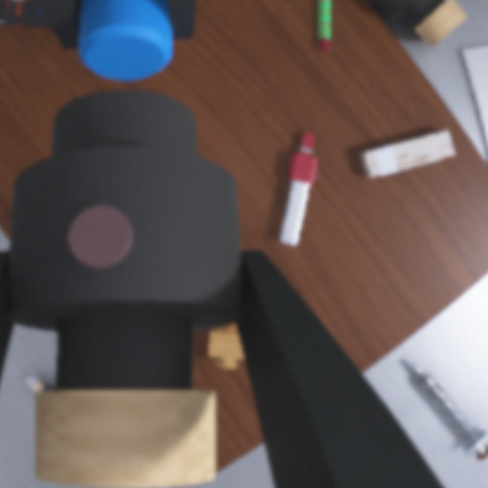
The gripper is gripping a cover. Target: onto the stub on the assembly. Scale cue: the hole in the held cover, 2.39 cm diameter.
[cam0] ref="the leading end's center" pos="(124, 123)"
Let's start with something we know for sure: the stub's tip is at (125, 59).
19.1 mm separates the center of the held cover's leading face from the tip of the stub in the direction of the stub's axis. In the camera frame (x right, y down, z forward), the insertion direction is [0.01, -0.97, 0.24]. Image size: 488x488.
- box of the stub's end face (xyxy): [86, 35, 164, 80]
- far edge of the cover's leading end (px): (124, 152)
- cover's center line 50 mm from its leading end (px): (125, 335)
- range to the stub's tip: 15.5 cm
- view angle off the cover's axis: 62.9°
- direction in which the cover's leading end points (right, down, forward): [0.00, -0.98, 0.20]
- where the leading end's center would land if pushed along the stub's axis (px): (125, 59)
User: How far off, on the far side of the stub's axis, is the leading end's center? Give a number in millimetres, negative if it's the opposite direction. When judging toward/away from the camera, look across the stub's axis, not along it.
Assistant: 0.0
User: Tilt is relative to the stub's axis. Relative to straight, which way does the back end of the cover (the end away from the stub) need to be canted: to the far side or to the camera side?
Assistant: Camera side
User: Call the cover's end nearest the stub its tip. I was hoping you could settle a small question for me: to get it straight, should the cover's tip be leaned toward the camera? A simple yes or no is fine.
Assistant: No
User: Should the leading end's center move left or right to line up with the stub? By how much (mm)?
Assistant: right, 0.1 mm
